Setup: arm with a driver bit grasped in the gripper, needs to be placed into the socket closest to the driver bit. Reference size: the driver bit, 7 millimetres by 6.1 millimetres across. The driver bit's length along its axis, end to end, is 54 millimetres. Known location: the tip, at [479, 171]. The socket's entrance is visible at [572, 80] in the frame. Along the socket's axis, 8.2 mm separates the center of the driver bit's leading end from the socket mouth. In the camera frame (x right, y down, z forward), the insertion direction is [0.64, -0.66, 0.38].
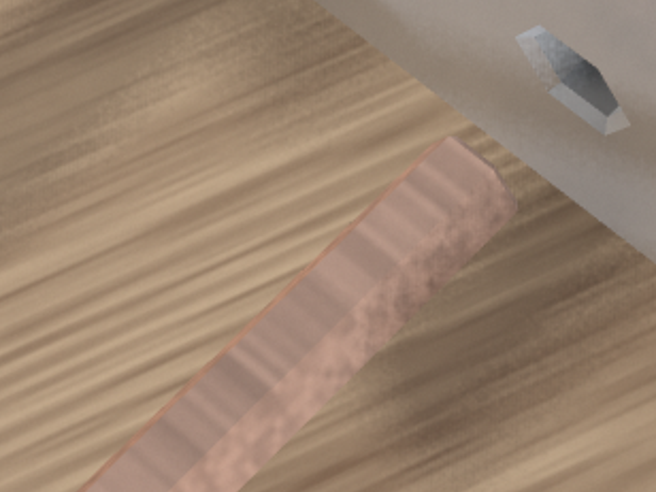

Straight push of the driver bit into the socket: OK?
Yes. It's lined up and straight, so guide it straight in.
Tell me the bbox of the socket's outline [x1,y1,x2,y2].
[528, 36, 617, 124]
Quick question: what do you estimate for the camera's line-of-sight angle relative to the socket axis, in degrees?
70.4
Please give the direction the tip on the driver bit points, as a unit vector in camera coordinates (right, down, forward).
[0.64, -0.66, 0.38]
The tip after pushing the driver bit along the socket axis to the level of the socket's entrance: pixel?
[571, 81]
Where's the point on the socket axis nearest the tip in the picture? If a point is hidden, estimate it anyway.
[480, 171]
